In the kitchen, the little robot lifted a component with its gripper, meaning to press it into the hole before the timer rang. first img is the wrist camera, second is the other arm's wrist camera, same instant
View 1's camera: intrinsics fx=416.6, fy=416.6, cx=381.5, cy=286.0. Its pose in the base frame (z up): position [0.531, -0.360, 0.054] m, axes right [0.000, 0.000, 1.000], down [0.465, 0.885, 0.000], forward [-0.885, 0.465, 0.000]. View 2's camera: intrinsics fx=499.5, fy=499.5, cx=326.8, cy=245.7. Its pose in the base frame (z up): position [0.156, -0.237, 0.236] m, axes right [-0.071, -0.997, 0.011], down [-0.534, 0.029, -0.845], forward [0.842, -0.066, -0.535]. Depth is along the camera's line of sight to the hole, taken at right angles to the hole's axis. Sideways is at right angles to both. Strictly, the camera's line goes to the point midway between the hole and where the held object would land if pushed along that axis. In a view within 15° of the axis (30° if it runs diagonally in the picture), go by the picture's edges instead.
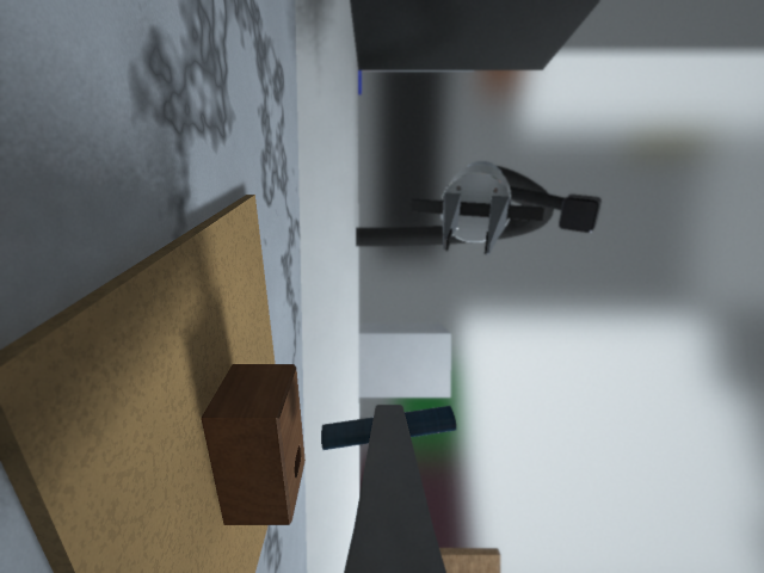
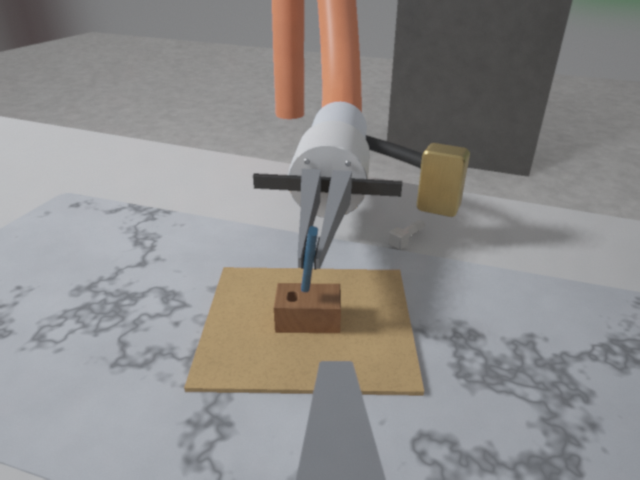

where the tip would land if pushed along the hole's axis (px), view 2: (305,298)
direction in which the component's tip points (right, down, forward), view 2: [-0.13, 0.79, 0.60]
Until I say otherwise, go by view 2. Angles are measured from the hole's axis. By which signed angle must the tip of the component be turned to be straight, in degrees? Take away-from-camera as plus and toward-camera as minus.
-5°
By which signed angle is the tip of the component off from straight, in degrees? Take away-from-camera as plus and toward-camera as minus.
+5°
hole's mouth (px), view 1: (298,460)
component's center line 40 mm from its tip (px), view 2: (312,239)
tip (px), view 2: (305,287)
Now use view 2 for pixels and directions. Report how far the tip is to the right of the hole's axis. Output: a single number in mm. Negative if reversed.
9
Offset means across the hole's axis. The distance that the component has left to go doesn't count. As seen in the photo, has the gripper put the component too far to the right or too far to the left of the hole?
It has put it too far to the right.
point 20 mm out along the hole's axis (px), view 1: (353,460)
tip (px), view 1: (322,437)
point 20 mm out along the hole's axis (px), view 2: (291,272)
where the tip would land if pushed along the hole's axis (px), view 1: (296,437)
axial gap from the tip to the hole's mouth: 9 mm
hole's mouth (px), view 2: (292,296)
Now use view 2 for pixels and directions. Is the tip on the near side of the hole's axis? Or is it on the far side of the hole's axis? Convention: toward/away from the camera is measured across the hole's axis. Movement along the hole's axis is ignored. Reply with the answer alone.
near side
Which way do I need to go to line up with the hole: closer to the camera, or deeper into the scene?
Deeper into the scene.
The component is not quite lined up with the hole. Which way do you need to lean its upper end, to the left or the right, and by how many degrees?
To the left, 6°
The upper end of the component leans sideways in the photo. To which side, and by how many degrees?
Right, 6°
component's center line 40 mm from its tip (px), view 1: (434,420)
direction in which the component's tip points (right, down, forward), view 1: [-0.99, 0.14, -0.03]
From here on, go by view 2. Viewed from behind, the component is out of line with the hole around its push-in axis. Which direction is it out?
Clockwise
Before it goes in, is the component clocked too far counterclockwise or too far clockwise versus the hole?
clockwise
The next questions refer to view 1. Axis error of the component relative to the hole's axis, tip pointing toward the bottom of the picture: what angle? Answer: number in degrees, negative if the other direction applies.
8
